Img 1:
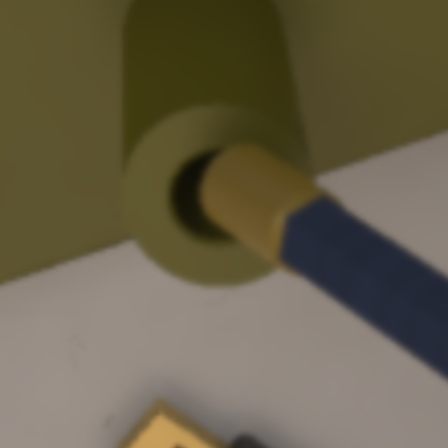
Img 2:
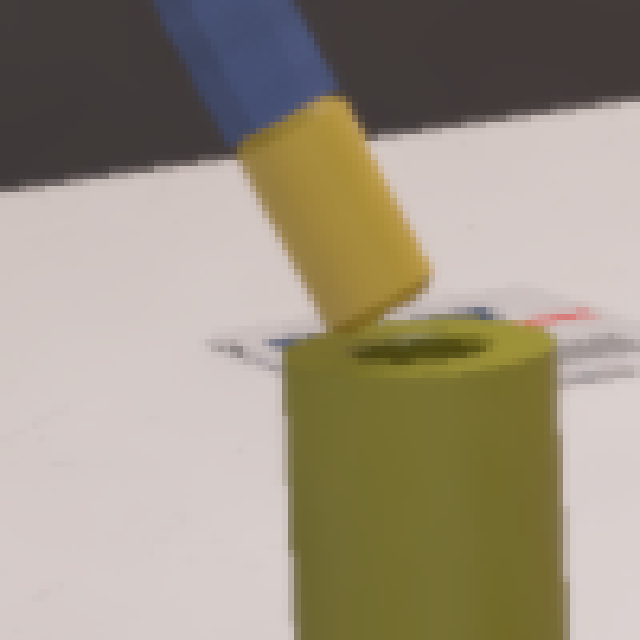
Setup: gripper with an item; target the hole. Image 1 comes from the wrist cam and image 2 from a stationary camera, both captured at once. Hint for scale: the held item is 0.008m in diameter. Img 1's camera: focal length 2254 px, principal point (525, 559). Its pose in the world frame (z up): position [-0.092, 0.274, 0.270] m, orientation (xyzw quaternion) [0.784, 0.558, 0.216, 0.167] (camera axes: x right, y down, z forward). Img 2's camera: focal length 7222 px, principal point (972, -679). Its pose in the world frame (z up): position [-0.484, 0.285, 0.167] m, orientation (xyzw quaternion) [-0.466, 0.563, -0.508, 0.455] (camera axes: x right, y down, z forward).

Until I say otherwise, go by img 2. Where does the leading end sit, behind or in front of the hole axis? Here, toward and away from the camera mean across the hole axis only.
in front
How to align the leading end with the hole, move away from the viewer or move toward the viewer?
away
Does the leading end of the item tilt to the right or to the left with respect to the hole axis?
right
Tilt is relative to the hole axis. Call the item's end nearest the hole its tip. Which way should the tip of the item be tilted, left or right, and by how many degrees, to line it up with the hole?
Left, 25.2 degrees
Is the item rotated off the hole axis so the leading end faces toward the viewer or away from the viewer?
toward
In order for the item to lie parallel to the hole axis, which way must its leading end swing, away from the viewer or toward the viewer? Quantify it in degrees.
away, 8.9°
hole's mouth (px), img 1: (219, 198)
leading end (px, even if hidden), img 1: (234, 182)
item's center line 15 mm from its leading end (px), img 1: (319, 240)
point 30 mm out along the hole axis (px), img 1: (233, 331)
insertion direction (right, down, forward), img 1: [-0.15, -0.50, 0.85]
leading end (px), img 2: (387, 313)
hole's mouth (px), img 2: (419, 347)
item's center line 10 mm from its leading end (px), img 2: (315, 177)
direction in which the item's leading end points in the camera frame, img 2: [0.47, 0.88, -0.04]
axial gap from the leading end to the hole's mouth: 3 mm
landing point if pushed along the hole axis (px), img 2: (389, 355)
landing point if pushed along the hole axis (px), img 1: (233, 172)
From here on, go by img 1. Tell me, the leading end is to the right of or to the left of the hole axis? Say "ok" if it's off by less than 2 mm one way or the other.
ok
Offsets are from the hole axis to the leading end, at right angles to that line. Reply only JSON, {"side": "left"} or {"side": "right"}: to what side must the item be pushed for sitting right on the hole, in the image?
{"side": "left"}
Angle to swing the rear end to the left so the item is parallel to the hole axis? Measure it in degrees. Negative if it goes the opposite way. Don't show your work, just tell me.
26.5
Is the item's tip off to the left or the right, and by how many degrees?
The left, 26.5°
